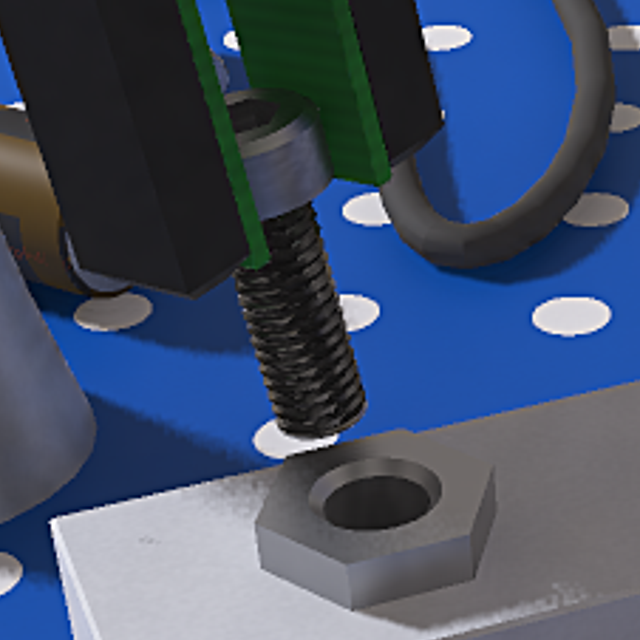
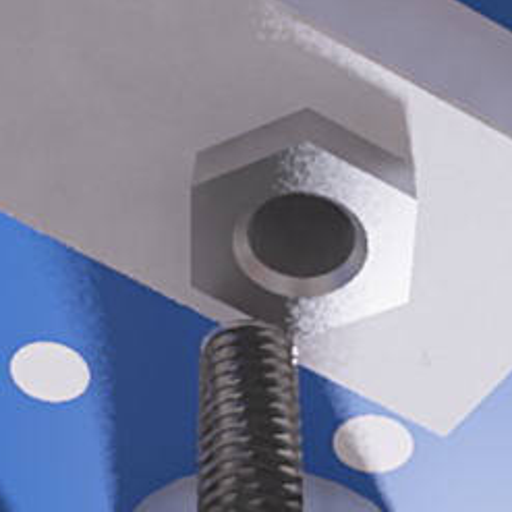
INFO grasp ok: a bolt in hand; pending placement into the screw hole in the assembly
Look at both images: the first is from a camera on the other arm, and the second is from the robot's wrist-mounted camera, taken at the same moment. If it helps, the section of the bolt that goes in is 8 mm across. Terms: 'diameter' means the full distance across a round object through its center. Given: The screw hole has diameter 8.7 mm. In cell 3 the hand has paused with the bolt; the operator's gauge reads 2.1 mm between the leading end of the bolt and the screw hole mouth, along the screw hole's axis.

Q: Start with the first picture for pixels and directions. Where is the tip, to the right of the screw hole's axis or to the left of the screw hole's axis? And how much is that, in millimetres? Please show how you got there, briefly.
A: Tip at (323, 416), screw hole at (375, 493)
Gap along the axis ≈ 2.1 mm
Pushed straight in, it lands at (326, 438)
Its miss has a component of 42.6 px left
Scale that way ≈ 12.23 px/mm
Offset = 42.6 / 12.23 = 3.5 mm
Answer: left, 3.5 mm
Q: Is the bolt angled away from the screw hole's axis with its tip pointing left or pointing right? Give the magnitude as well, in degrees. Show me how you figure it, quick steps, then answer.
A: Tip at (323, 416)
20 mm back along its center line: (261, 201)
If it were straight, that would be at (296, 198)
The difference has a component of 35.4 px left
At about 12.82 px/mm, that's 35.4 / 12.82 = 2.8 mm
Its back end leans asin(2.8 / 20) = 8° that way, so its tip points right
Answer: right, 8°
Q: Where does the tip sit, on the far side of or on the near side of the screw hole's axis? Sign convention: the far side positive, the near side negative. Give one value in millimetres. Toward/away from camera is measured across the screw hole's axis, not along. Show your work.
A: The first picture: tip at (323, 416), screw hole at (375, 493)
The second picture: tip at (248, 348), screw hole at (300, 245)
Let g be the gap along the axis, d the offset away from the first picture's camera, and s the offset to the right in the first picture
s ≈ -3.5 mm
In the first picture it looks 6.8 mm out along the axis: 0.84 g + 0.54 d + 0.01 s = 6.8
In the second picture it looks -3.8 mm across the axis (right is positive): -0.68 d - 0.73 s = -3.8
Solving: g = 2.1 mm, d = 9.3 mm
Answer: +9.3
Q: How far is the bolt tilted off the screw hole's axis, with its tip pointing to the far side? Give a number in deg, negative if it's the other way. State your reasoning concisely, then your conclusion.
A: If it were straight, the bolt would be seen about 59° from end-on
It's seen about 61° from end-on
Its back end leans 61 - 59 = 2° to the far side, so its tip points to the near side
Answer: -2
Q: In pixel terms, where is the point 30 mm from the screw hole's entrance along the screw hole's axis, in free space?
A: (337, 152)
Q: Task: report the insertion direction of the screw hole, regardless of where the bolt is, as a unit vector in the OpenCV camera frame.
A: [0.03, 0.82, 0.58]
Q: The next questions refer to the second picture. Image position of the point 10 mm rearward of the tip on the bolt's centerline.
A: (249, 457)
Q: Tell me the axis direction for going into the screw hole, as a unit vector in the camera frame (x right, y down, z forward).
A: [0.09, -0.46, 0.88]
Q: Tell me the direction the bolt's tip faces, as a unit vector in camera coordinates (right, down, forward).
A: [0.01, -0.56, 0.83]
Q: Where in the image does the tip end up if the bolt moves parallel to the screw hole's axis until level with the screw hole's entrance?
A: (249, 329)
